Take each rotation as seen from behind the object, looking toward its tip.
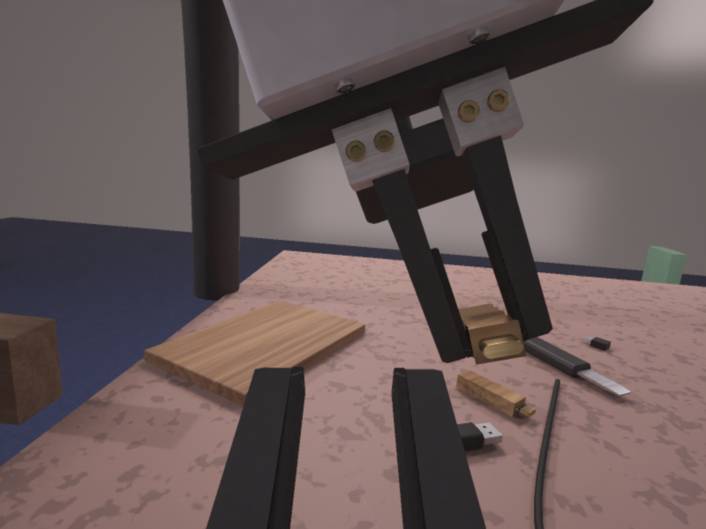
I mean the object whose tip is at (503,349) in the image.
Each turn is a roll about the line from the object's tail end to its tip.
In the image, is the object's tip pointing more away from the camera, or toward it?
Toward

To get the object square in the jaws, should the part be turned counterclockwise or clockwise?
Clockwise

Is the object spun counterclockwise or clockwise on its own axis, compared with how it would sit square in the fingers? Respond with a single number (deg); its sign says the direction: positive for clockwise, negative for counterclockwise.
-6
